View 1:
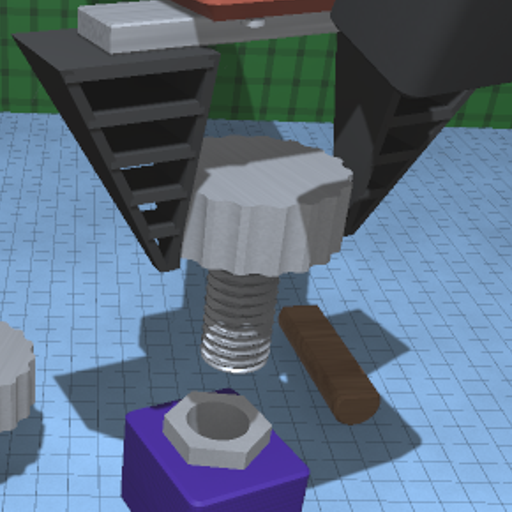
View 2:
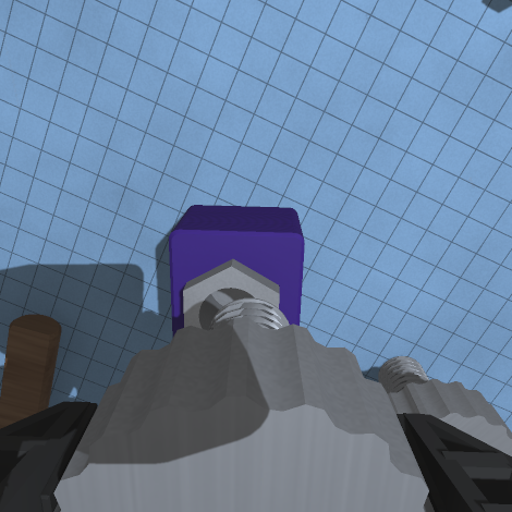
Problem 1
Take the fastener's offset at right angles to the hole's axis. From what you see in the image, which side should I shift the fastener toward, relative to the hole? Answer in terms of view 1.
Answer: The left
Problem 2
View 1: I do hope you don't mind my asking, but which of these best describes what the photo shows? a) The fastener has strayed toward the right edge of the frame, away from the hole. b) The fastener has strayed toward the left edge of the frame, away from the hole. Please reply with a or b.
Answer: a
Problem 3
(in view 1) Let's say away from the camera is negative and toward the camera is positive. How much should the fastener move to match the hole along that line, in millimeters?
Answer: -15.2 mm
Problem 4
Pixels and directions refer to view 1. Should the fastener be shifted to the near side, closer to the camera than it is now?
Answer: No
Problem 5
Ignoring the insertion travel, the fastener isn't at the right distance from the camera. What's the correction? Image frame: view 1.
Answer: Move it farther from the camera.
